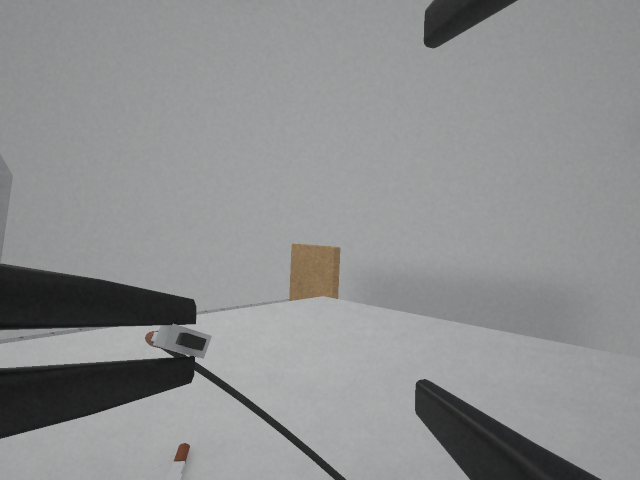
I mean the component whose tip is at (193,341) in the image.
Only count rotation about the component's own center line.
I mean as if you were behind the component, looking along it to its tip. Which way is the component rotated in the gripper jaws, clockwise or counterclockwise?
counterclockwise

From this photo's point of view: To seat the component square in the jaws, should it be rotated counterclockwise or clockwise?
counterclockwise

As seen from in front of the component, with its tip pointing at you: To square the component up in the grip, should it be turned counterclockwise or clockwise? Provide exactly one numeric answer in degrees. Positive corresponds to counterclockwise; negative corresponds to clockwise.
19.5

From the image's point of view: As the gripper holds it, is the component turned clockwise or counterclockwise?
clockwise
